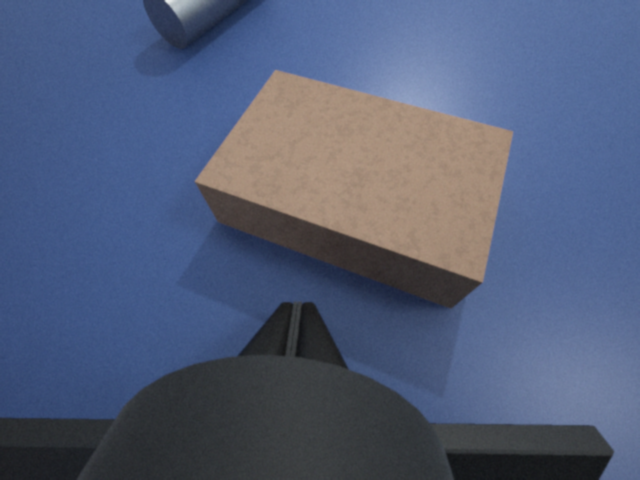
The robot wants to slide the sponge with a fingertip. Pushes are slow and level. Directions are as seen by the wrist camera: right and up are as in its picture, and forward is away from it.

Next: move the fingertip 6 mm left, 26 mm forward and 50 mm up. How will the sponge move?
It slides, and turns clockwise by about 25° (seen from above).

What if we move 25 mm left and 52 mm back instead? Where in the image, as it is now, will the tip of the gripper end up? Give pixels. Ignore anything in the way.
(149, 379)

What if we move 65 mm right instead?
(487, 316)

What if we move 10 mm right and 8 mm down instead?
(326, 338)

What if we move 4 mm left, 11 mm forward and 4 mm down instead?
(289, 319)
